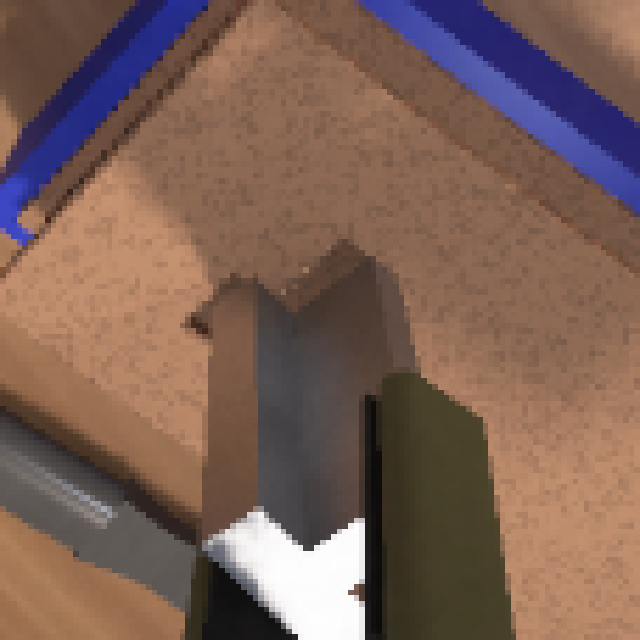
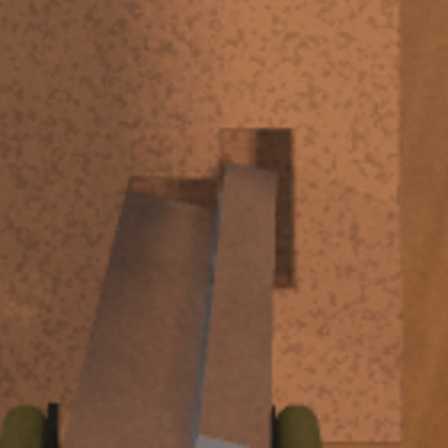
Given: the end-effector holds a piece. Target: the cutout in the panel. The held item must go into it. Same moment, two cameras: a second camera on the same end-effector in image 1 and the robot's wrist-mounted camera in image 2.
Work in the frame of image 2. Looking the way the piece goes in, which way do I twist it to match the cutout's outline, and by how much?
Counterclockwise, 11°
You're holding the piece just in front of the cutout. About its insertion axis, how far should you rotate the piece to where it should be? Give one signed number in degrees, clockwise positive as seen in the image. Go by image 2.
-11°
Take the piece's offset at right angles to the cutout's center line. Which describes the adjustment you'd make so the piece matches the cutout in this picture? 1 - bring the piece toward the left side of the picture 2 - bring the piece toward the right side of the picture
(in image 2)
2
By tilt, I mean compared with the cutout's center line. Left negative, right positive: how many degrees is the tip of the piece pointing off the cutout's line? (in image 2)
5°
